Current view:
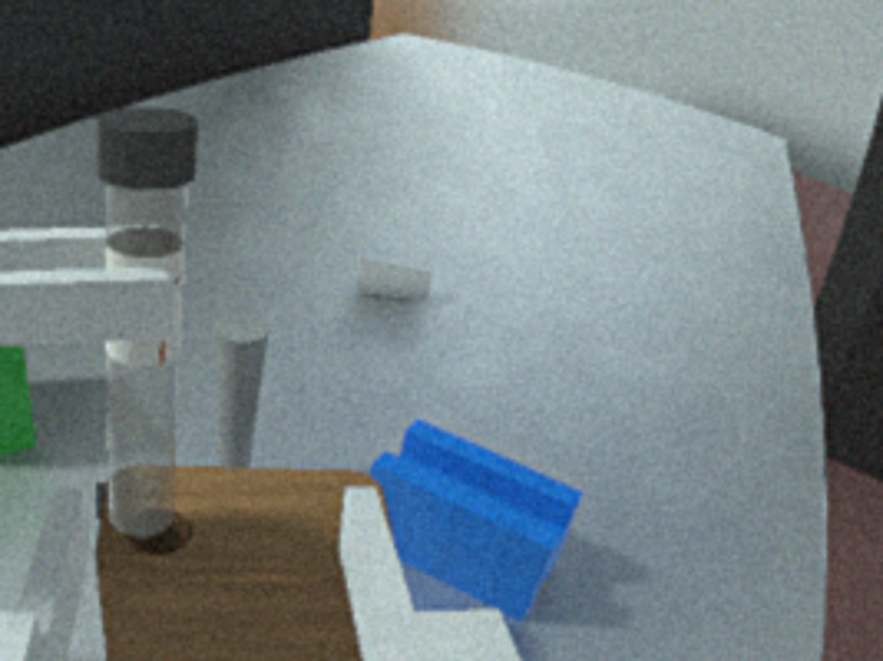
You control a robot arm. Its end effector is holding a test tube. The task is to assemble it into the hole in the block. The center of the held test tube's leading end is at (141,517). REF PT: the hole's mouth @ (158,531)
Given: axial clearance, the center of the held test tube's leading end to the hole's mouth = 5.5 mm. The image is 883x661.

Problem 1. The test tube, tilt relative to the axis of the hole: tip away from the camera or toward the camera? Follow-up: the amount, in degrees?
0 degrees
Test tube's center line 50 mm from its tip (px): (142,352)
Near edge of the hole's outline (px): (160,555)
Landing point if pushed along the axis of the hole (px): (142,532)
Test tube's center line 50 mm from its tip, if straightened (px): (135,352)
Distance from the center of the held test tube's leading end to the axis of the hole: 4.4 mm
